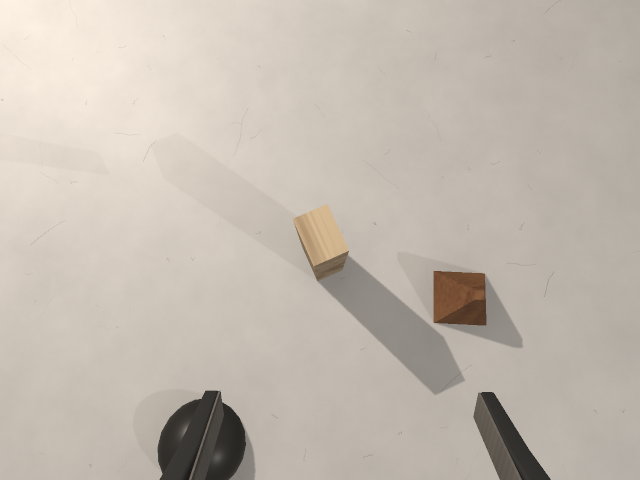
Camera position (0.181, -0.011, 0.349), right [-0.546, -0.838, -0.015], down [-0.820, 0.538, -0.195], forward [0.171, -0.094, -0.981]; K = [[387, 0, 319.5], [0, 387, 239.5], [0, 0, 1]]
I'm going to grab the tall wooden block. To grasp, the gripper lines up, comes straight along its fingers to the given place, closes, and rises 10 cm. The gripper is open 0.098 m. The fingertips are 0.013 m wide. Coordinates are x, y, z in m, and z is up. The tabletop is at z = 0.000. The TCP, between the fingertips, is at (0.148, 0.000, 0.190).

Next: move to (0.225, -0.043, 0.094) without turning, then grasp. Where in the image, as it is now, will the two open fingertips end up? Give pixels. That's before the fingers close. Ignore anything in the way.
(257, 234) and (402, 234)

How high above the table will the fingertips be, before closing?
0.094 m

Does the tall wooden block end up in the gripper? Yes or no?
Yes

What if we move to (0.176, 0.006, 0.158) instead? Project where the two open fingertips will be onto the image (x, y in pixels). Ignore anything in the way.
(200, 345) and (405, 346)

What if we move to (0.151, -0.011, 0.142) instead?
(263, 364) and (454, 365)

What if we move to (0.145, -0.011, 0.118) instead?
(274, 369) and (446, 370)

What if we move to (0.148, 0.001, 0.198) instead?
(212, 410) and (481, 412)

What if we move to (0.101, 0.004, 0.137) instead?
(290, 468) and (486, 470)

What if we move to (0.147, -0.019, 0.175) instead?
(271, 373) and (500, 374)

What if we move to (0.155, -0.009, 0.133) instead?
(258, 359) and (441, 360)
